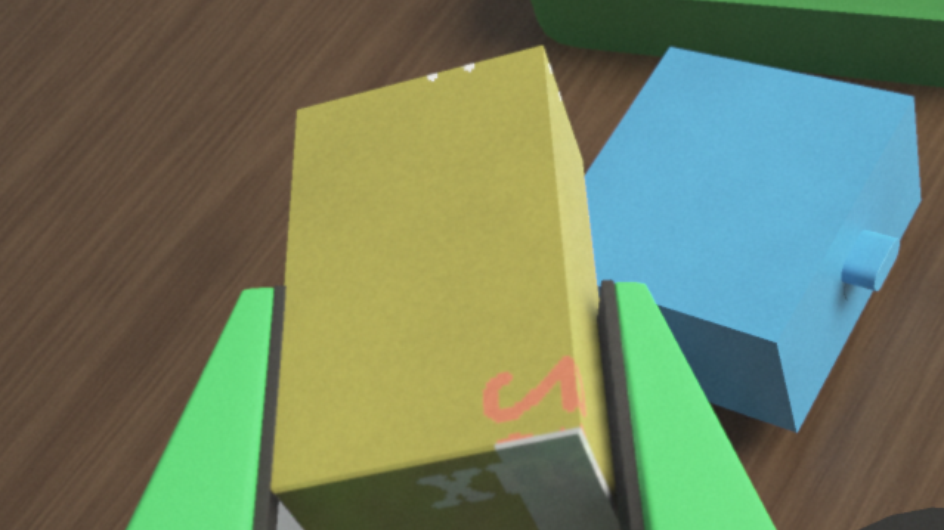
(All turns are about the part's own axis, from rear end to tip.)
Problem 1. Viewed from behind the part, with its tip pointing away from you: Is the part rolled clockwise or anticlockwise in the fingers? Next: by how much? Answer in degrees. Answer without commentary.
17.5° anticlockwise
